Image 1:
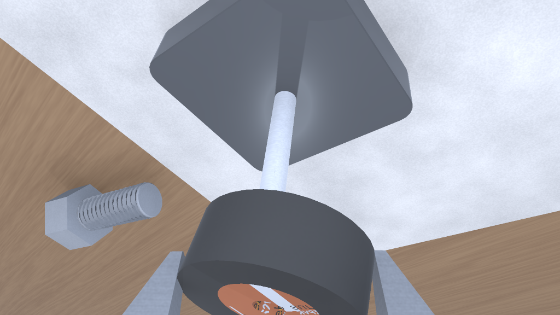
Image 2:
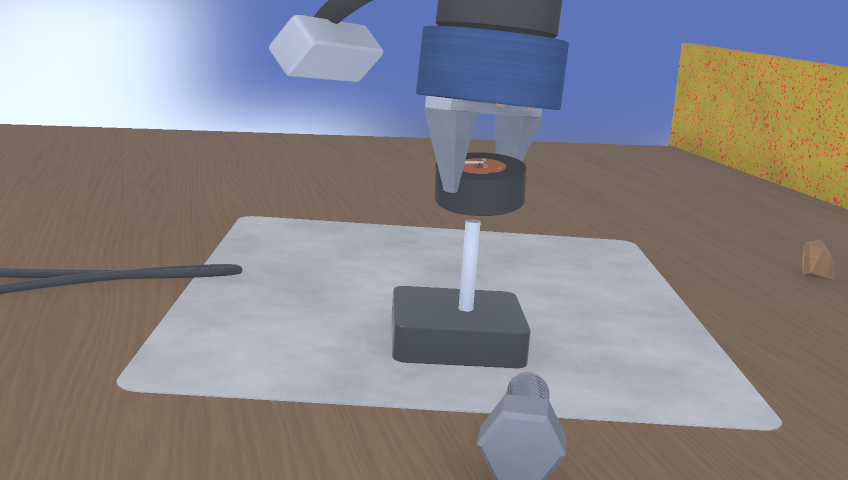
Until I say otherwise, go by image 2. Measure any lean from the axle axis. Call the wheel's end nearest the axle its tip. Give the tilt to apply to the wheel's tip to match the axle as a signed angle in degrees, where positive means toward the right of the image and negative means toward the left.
-3°
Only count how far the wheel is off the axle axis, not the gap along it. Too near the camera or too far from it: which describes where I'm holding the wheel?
Too far from it.
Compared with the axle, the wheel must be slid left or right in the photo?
Left
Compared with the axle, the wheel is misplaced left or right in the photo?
Right
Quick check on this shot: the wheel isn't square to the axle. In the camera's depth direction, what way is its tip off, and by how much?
Away from the camera, 8°
